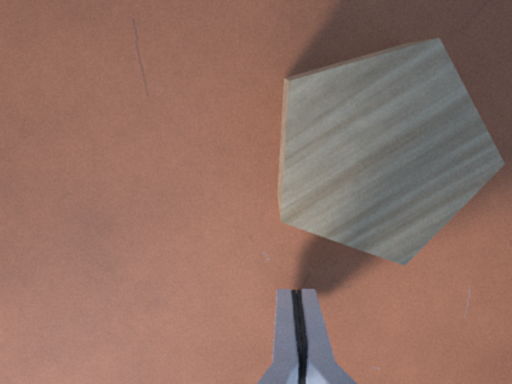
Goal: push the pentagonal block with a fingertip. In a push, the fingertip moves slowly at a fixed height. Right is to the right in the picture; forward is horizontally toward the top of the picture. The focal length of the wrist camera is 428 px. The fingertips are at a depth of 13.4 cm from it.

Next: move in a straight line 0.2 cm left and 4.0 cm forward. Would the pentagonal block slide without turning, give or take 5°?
No

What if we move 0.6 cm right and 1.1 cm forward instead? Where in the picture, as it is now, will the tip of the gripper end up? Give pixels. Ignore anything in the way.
(315, 277)

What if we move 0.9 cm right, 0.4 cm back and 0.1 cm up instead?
(323, 320)

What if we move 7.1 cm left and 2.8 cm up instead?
(23, 366)
